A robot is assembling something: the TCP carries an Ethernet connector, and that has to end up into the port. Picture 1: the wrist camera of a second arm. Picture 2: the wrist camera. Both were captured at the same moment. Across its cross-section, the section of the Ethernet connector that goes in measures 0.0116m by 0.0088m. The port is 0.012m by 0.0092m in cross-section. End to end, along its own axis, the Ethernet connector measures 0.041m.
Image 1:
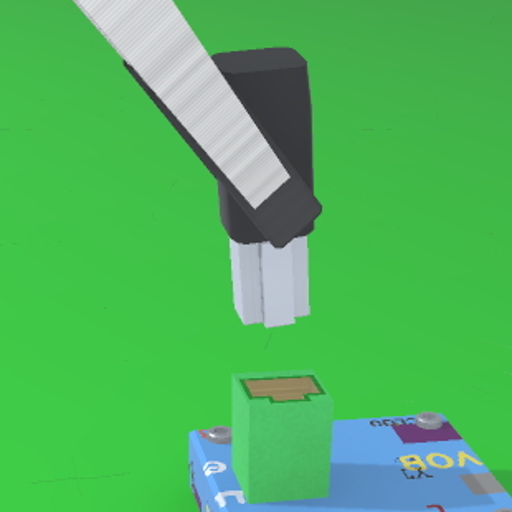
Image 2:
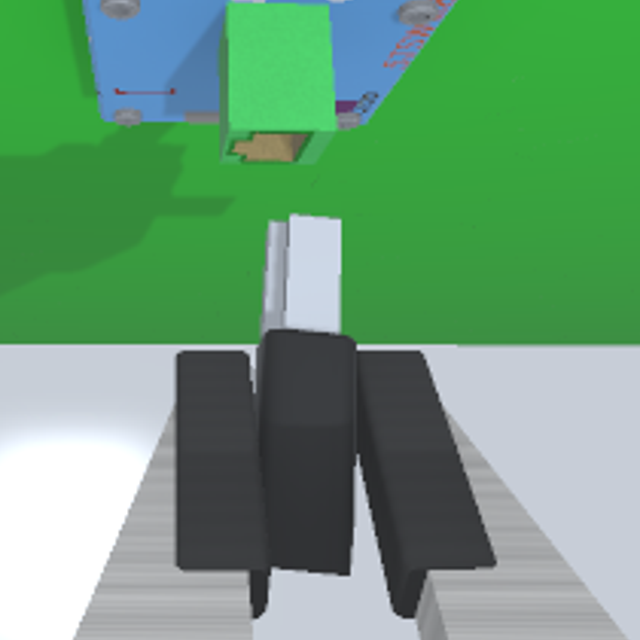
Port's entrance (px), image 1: (282, 387)
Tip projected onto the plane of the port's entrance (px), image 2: (304, 145)
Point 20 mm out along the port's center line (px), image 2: (280, 290)
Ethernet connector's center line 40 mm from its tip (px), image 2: (296, 562)
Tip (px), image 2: (309, 229)
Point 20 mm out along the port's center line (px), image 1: (285, 273)

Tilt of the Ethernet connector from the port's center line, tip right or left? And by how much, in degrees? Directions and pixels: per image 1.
Right, 4 degrees

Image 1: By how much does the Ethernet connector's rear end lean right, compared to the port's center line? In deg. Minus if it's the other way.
-4
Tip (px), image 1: (271, 312)

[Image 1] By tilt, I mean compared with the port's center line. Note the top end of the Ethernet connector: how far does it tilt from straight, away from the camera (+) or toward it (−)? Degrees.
-7°
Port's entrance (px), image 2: (274, 147)
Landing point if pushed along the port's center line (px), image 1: (270, 378)

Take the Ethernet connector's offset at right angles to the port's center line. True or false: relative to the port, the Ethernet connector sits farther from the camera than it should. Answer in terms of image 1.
True

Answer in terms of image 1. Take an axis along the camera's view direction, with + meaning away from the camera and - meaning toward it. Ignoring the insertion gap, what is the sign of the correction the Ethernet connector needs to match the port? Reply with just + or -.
-
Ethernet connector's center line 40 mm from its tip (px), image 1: (258, 63)

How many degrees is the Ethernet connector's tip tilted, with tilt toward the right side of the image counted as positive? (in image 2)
5°

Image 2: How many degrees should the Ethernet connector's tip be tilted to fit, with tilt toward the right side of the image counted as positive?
-5°
